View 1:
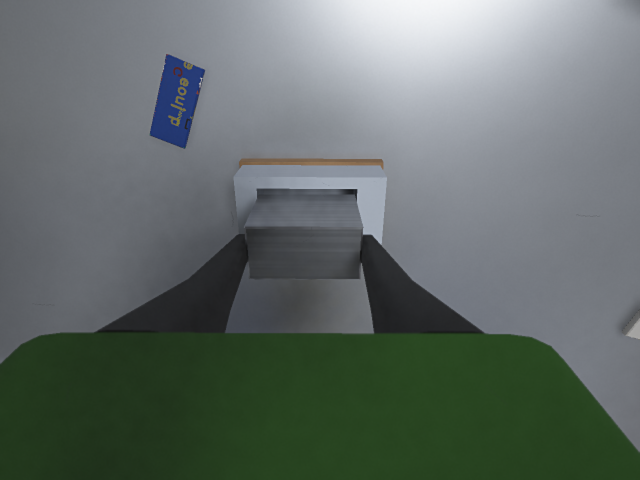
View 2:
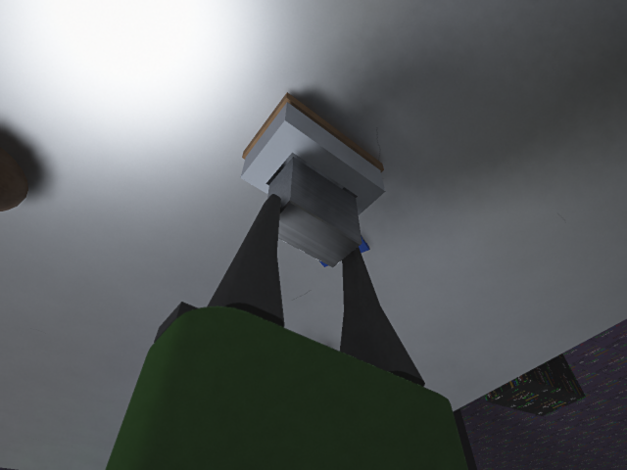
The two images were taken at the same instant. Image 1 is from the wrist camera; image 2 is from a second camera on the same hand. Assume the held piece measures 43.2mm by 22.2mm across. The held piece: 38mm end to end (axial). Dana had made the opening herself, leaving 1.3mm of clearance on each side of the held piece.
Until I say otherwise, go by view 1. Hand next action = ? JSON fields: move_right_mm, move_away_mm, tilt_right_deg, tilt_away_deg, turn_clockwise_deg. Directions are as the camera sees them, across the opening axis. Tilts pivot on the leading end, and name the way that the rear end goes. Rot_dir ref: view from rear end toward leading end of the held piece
{"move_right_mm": -0.1, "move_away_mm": -0.7, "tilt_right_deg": 0, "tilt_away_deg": 0, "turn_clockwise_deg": 0}

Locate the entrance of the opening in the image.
(307, 214)

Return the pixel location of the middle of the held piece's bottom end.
(307, 216)

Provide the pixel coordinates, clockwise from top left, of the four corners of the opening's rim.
(256, 188), (357, 189), (355, 238), (260, 238)

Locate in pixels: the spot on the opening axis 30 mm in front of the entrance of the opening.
(304, 242)

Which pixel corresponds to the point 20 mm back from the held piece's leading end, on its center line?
(305, 234)

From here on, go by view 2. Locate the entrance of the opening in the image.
(312, 190)

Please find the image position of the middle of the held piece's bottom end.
(313, 190)

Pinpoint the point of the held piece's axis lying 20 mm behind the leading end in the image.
(313, 213)

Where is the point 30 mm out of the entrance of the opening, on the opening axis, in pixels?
(312, 225)

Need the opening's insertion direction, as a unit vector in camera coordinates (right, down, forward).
[0.00, -0.68, 0.73]

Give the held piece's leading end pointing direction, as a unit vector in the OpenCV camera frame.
[0.00, -0.68, 0.74]

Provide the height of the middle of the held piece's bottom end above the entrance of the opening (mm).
1

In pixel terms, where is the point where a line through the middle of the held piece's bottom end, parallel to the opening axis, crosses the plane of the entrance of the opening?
(313, 189)

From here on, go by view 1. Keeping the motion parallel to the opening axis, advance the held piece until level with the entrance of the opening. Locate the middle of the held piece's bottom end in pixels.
(307, 215)

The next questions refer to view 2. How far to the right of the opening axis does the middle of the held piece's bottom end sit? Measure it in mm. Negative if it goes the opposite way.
0
